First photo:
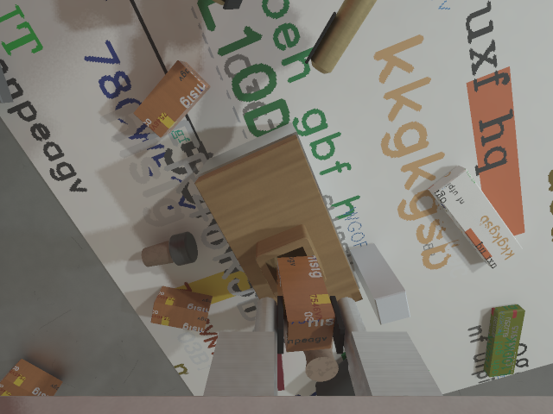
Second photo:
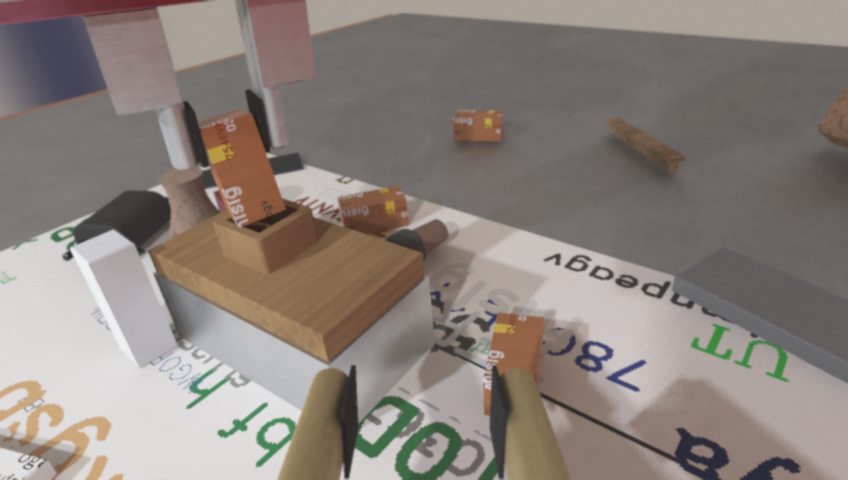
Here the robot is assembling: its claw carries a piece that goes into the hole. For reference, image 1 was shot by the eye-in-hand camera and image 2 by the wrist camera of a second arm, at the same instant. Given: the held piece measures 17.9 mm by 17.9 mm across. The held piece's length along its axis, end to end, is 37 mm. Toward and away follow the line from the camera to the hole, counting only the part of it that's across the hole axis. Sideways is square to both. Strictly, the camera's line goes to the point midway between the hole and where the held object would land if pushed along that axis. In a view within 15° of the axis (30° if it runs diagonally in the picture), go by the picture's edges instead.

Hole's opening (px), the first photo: x=291, y=269
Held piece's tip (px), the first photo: x=295, y=271
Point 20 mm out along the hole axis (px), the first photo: x=295, y=296
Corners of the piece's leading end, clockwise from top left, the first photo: x=277, y=257, x=315, y=255, x=312, y=283, x=276, y=286
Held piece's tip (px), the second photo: x=257, y=212
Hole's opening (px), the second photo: x=262, y=214
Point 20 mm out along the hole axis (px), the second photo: x=249, y=166
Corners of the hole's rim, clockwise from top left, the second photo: x=225, y=220, x=265, y=198, x=299, y=209, x=259, y=233
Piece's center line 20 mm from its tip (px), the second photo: x=238, y=162
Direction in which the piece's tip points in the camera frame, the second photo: [0.21, 0.87, 0.45]
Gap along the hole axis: 2.0 mm
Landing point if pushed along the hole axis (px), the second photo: x=258, y=217
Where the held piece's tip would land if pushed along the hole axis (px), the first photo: x=295, y=268
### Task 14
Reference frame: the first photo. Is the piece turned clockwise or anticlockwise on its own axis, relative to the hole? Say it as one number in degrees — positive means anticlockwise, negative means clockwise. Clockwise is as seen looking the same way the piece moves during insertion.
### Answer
-24
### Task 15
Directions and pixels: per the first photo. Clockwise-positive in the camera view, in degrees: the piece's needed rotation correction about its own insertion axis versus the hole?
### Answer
-24°
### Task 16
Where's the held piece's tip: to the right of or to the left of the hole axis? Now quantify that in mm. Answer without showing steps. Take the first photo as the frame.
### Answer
Right, 1.9 mm
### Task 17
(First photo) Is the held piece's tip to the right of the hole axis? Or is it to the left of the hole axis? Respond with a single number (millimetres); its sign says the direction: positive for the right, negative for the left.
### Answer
1.9
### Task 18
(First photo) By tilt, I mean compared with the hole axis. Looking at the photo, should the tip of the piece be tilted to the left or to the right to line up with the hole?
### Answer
To the right.
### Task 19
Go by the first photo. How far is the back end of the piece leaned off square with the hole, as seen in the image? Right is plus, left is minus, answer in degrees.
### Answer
3°
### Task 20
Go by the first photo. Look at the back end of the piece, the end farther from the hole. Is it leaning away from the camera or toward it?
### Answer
Away
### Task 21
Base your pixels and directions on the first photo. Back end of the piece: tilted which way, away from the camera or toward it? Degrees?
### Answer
Away from the camera, 9°
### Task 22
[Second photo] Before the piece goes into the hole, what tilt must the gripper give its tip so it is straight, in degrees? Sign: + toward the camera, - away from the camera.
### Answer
-7°
